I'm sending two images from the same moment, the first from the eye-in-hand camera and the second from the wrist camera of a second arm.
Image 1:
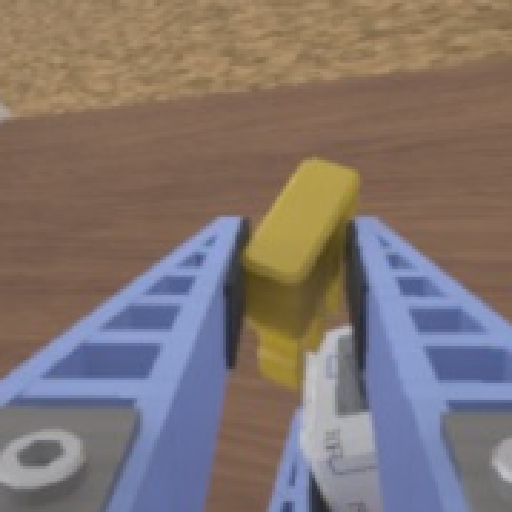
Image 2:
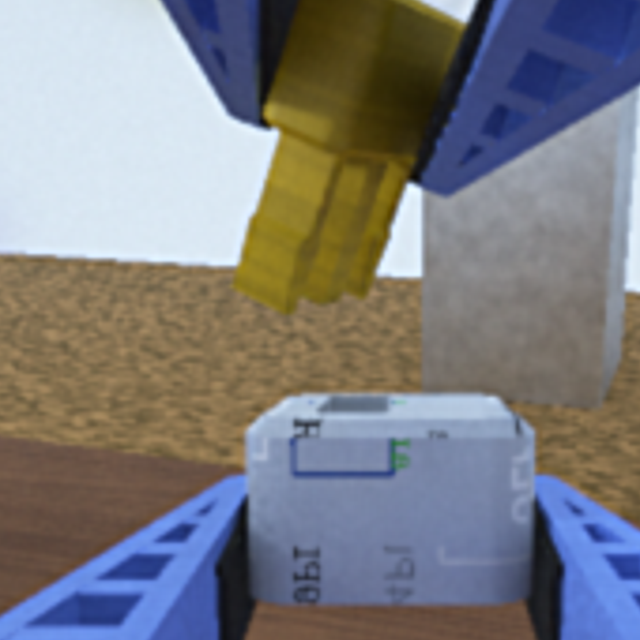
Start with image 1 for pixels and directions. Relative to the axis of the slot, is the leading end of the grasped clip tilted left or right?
left
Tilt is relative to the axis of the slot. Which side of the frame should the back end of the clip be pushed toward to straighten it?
Left
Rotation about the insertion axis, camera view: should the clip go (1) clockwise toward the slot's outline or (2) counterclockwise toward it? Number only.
2
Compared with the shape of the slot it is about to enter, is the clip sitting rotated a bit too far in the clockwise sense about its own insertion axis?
Yes
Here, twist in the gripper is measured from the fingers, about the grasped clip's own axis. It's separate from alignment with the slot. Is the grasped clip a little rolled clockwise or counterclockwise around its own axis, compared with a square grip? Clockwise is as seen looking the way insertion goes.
clockwise
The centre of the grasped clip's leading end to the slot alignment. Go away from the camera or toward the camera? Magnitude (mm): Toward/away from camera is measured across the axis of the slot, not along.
away, 3 mm
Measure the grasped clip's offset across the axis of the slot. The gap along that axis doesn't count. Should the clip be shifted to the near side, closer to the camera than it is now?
No
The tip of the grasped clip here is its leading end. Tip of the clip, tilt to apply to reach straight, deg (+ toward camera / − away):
22°
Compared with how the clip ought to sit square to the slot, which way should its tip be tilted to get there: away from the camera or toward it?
Toward it
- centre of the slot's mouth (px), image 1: (355, 370)
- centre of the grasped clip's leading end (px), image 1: (303, 339)
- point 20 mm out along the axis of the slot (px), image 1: (324, 294)
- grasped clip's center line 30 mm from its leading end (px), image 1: (303, 235)
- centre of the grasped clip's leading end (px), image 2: (303, 292)
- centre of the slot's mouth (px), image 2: (356, 404)
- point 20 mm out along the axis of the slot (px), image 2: (355, 247)
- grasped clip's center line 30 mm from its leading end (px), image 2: (386, 47)
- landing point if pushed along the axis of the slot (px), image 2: (304, 407)
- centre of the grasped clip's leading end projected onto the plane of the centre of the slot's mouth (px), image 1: (326, 392)
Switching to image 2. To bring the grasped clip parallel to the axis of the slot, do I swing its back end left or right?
left
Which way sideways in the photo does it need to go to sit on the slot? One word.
right
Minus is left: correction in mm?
6 mm
